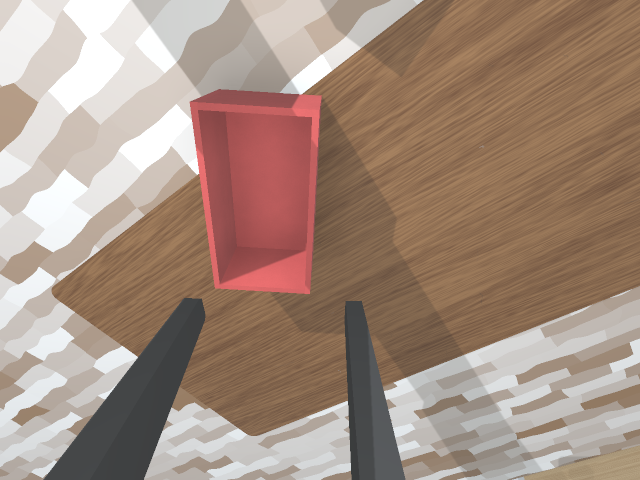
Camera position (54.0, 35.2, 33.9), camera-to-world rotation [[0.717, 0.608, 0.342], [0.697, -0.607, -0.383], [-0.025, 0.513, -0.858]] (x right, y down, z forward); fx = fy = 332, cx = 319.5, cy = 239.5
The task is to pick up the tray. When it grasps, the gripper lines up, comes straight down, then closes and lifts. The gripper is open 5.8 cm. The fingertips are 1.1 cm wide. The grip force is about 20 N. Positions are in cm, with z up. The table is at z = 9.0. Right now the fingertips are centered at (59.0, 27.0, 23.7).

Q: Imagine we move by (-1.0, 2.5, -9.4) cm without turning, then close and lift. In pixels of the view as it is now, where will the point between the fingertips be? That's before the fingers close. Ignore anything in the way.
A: (308, 171)

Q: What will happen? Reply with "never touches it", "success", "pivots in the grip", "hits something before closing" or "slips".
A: success

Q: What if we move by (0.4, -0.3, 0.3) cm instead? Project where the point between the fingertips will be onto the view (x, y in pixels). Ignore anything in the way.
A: (274, 322)

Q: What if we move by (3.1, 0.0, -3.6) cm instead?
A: (328, 292)

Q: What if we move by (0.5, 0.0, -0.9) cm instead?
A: (286, 300)

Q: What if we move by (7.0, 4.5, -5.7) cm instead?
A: (431, 264)

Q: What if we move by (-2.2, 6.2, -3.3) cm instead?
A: (342, 139)

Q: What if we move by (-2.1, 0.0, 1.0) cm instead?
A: (224, 295)

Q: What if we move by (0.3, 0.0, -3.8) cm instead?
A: (289, 260)

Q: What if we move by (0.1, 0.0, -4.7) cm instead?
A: (287, 248)
